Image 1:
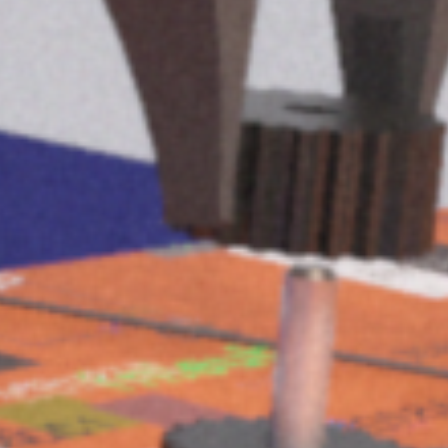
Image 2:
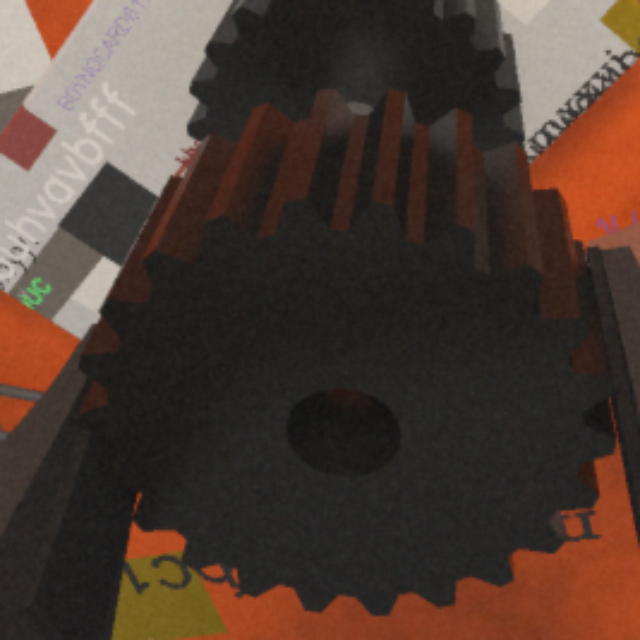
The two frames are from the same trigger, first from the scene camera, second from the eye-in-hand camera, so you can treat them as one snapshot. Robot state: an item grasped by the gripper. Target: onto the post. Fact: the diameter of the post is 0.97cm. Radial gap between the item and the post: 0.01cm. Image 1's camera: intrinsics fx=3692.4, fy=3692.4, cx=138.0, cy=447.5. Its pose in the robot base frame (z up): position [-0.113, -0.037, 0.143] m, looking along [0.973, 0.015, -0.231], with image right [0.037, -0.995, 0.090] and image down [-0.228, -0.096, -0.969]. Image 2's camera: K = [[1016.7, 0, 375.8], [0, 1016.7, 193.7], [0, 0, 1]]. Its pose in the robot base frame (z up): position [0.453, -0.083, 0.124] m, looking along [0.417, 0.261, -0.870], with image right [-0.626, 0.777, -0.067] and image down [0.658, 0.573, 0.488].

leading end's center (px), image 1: x=297, y=234
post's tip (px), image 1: x=312, y=265
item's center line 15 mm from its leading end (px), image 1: x=307, y=146
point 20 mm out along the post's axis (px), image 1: x=324, y=149
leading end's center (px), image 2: x=362, y=293
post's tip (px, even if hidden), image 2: x=329, y=263
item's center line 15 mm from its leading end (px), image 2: x=349, y=386
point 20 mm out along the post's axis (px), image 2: x=305, y=382
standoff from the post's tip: 5.6 mm
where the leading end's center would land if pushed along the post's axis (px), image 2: x=367, y=263
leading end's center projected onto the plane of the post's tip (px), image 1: x=294, y=266
